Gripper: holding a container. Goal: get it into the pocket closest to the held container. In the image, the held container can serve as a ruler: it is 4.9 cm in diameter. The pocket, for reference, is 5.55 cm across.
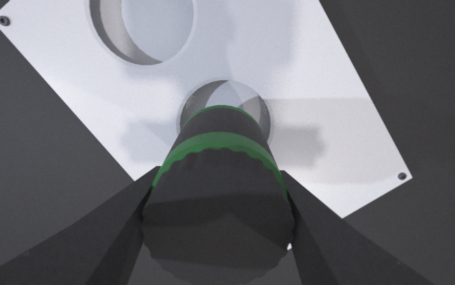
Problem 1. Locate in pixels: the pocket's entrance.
[225, 127]
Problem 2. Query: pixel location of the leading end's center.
[221, 146]
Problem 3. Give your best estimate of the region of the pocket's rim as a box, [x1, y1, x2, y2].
[179, 80, 271, 170]
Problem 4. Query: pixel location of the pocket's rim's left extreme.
[179, 127]
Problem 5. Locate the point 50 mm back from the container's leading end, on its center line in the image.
[219, 195]
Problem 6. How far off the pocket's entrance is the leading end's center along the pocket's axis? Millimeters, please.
Unclear from nearly end-on: probably 0 to 12 mm. A look from the side would help.
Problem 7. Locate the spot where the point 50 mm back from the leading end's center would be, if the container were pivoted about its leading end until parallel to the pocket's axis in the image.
[220, 183]
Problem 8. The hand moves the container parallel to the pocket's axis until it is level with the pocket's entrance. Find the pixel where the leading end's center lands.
[222, 141]
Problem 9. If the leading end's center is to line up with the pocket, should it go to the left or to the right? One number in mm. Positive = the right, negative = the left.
2.1
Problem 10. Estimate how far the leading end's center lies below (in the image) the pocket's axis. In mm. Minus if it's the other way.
9.0
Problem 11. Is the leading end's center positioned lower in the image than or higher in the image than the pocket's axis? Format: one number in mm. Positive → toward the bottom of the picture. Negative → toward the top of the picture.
9.0
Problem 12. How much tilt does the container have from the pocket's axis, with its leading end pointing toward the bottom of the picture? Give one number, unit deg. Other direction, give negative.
-5.5
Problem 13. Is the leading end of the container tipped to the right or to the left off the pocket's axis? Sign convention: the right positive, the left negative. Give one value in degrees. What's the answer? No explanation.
0.4
